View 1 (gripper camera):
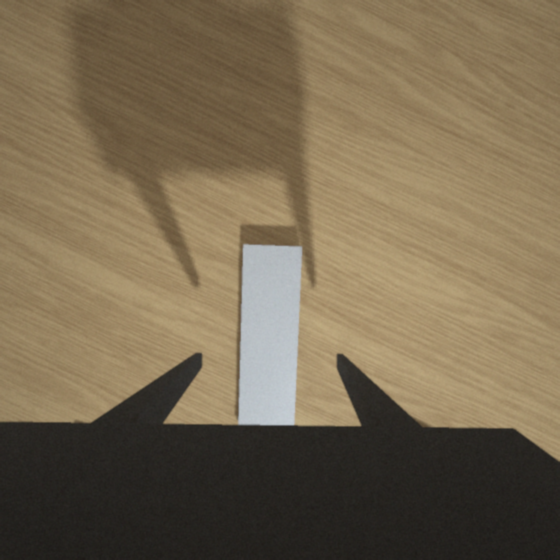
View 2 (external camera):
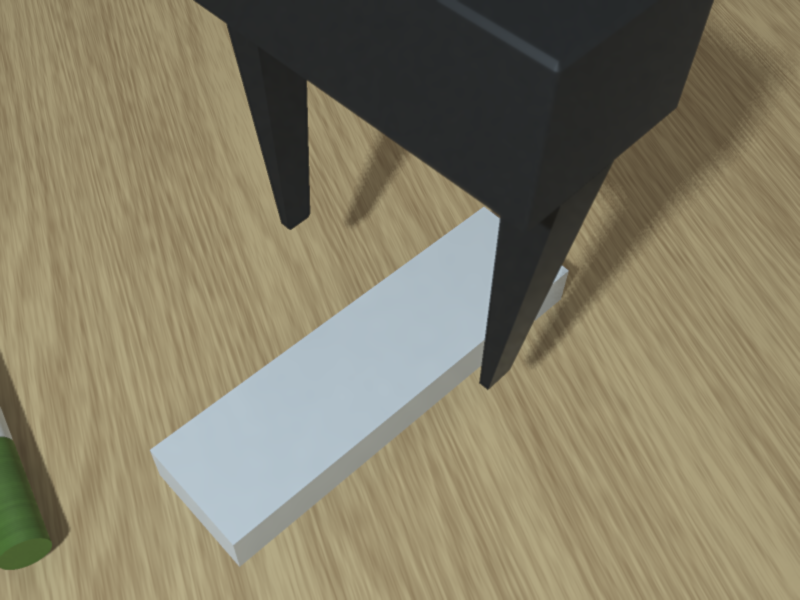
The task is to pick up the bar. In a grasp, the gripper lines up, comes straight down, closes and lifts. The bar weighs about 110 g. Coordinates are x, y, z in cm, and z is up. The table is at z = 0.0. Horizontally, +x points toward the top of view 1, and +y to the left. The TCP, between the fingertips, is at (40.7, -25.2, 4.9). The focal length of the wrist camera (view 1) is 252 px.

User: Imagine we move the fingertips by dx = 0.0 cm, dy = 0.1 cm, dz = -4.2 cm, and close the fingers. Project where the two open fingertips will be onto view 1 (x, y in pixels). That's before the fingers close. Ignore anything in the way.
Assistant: (218, 338) and (324, 339)

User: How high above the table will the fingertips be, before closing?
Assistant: 0.8 cm

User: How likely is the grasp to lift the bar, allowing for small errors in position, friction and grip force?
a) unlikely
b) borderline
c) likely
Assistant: c
